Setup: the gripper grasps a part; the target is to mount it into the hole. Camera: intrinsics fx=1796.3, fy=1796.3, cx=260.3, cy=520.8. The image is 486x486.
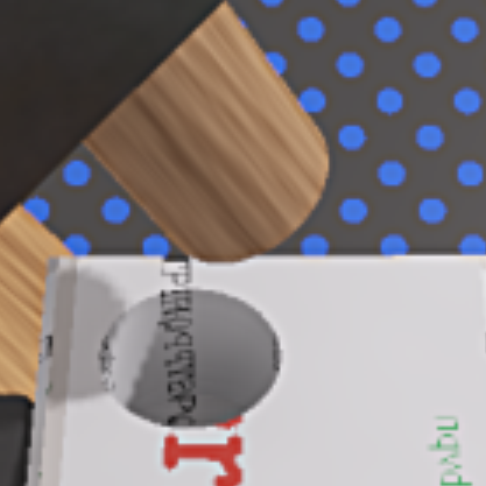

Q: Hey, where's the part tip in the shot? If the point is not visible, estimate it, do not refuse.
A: (250, 191)

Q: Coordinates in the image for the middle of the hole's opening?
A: (190, 356)

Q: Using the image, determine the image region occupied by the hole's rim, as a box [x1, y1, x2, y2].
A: [99, 289, 280, 428]

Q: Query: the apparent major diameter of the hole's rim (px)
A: 181 px

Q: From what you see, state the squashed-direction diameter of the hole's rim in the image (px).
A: 139 px

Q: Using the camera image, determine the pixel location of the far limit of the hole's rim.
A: (188, 289)

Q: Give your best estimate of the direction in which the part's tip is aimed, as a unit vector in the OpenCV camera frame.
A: [0.45, 0.41, 0.79]

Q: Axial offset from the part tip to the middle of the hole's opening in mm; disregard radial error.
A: 11.2 mm

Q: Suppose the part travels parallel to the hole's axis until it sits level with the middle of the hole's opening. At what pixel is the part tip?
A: (251, 308)

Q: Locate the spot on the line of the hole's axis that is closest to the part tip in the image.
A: (183, 240)

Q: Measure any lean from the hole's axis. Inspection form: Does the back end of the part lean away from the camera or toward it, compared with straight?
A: The back end leans 6.0° toward the camera.

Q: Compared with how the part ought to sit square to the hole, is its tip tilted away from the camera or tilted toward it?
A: Away from the camera

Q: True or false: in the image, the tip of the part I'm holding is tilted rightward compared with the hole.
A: True

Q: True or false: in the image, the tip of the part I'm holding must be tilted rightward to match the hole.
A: False

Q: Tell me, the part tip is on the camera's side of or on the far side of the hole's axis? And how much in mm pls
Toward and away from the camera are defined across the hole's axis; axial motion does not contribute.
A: far side, 4.1 mm

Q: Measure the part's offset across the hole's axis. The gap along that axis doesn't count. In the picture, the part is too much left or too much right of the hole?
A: Too much right

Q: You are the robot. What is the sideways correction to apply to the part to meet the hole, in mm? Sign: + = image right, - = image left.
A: -4.3 mm
